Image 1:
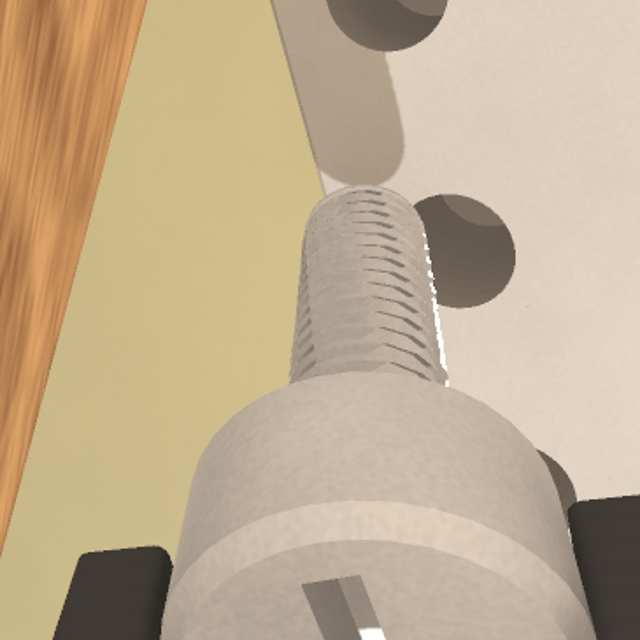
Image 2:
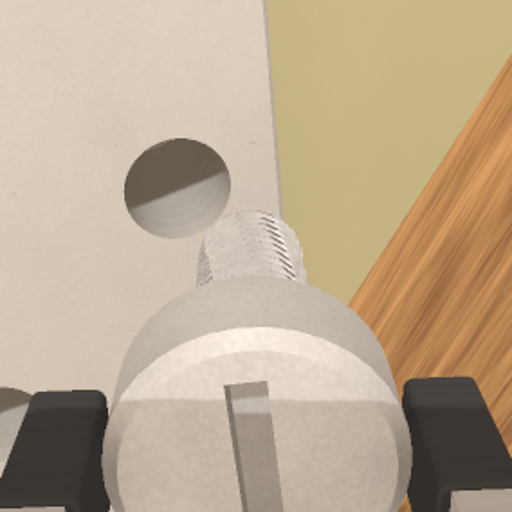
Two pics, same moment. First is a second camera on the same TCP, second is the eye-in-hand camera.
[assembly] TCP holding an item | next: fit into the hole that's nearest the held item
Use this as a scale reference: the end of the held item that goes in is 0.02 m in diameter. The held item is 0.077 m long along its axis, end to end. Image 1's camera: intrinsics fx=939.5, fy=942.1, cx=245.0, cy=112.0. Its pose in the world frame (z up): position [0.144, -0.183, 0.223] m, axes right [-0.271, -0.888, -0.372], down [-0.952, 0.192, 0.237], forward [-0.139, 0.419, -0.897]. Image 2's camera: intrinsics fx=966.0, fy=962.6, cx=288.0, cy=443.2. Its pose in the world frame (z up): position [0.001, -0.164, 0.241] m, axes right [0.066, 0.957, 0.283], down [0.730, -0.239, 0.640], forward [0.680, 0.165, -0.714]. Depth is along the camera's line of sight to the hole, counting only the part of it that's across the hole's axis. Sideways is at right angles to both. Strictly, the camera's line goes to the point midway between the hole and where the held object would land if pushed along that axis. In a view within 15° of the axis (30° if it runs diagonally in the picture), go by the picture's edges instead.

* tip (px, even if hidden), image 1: [364, 236]
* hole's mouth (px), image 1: [453, 251]
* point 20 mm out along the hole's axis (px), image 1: [430, 300]
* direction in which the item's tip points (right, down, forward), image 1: [0.10, -0.38, 0.92]
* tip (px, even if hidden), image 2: [250, 259]
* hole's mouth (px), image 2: [178, 190]
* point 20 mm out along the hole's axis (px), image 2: [200, 241]
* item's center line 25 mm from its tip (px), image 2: [252, 310]
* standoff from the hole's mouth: 14.0 mm
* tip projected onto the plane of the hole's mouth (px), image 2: [232, 224]
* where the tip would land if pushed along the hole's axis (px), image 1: [385, 207]
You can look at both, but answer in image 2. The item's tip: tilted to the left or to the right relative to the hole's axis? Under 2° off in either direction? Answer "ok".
right
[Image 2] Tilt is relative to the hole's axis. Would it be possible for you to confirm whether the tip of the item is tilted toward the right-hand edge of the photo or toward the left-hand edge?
It is tilted toward the right-hand edge.
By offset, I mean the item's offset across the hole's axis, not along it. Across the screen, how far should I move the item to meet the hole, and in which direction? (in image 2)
6.7 mm to the left
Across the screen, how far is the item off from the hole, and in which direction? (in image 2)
6.7 mm to the right
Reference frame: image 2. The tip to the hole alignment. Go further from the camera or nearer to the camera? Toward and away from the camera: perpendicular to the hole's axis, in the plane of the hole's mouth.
nearer
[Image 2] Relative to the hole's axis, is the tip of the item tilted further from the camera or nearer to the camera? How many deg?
further, 15°
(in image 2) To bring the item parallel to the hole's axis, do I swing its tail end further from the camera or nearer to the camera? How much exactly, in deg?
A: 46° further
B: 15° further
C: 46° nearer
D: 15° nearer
B
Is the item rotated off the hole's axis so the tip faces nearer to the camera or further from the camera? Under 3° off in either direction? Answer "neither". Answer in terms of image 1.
neither
